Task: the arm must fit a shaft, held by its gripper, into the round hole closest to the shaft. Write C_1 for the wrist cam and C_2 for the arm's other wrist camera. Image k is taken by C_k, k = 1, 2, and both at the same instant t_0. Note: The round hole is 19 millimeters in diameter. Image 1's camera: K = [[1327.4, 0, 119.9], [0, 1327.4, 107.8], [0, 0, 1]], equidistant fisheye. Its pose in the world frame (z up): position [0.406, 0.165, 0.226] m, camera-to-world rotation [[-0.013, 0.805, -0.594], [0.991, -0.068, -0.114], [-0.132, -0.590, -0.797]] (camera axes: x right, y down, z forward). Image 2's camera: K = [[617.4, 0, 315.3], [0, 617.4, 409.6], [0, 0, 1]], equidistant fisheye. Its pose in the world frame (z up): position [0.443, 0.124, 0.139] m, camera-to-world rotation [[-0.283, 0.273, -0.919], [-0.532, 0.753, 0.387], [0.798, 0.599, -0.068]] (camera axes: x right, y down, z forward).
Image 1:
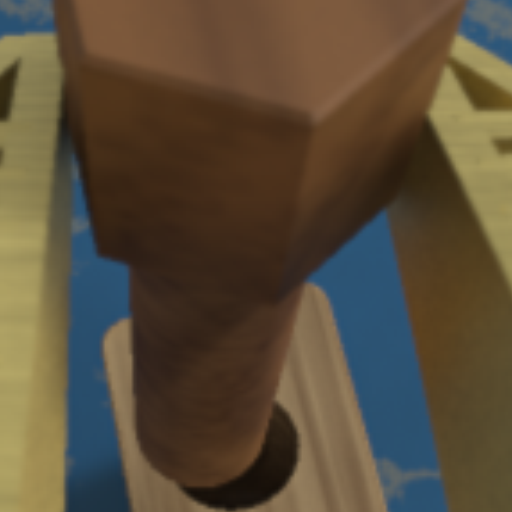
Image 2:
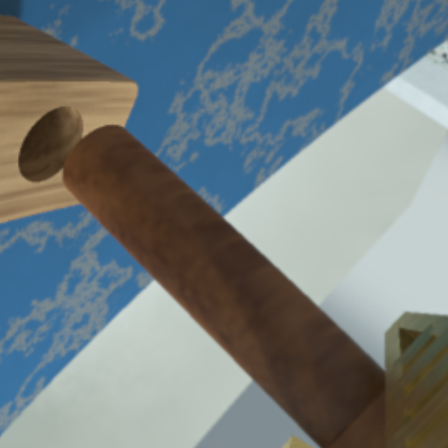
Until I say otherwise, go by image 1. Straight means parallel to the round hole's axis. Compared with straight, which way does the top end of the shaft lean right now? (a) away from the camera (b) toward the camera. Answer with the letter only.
b

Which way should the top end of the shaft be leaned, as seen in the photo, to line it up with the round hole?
Left

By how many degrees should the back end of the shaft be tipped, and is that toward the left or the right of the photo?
5°, toward the left.

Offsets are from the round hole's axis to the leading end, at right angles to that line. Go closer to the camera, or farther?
Farther.

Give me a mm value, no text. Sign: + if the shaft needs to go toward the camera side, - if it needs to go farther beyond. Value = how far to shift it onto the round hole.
-1.8
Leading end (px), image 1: [200, 424]
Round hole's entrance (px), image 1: [232, 448]
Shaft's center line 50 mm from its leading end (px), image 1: [216, 272]
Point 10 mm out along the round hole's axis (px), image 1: [228, 421]
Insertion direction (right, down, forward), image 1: [0.13, 0.59, 0.80]
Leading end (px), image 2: [96, 159]
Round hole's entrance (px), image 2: [51, 144]
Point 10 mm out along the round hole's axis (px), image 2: [81, 164]
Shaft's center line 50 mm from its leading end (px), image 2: [261, 319]
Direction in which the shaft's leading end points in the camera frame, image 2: [-0.70, -0.70, 0.12]
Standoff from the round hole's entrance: 14.9 mm
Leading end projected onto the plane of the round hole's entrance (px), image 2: [51, 129]
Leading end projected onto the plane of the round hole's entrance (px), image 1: [208, 464]
